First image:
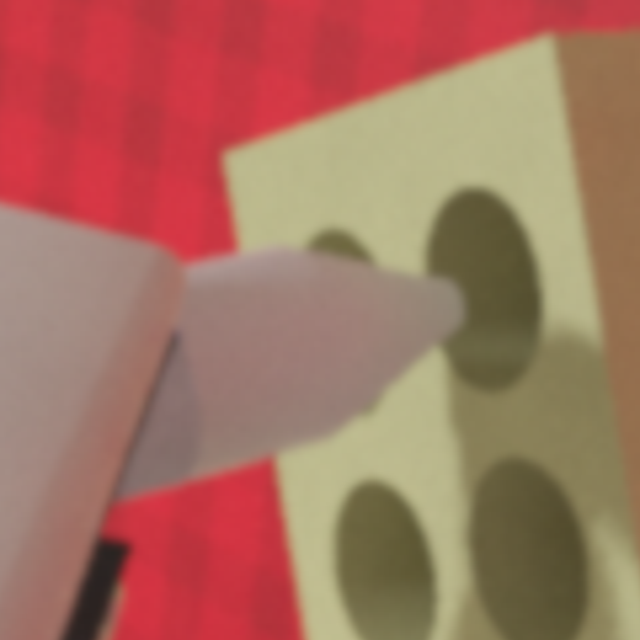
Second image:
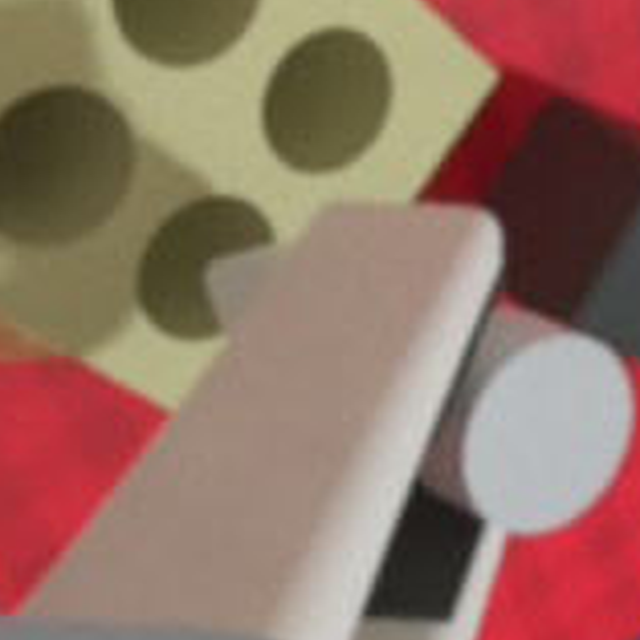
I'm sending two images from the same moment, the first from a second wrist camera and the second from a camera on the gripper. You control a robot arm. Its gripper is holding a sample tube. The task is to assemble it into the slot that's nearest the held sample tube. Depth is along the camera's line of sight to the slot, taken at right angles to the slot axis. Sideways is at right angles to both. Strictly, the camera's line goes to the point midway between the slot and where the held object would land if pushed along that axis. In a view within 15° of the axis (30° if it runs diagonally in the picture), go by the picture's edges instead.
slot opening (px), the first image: (481, 290)
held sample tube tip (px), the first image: (450, 303)
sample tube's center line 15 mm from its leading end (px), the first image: (277, 349)
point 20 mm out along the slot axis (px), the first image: (251, 318)
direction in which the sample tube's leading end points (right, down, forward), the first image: [0.77, -0.26, 0.59]
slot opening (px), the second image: (209, 268)
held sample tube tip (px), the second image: (221, 275)
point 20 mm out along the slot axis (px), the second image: (331, 342)
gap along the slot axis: 3.0 mm
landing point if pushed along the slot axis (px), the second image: (204, 265)
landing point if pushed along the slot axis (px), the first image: (482, 299)
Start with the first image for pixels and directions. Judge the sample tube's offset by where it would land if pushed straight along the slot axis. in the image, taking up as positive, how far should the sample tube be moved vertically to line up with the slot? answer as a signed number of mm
+0.8 mm
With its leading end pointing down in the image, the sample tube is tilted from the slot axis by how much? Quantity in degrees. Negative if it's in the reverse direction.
-7
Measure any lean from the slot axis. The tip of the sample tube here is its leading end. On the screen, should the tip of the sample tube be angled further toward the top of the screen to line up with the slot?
No
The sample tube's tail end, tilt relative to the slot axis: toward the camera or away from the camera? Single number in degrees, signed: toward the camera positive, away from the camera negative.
-3
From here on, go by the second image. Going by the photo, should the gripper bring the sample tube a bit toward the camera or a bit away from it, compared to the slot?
A bit away from the camera, 0.7 mm.
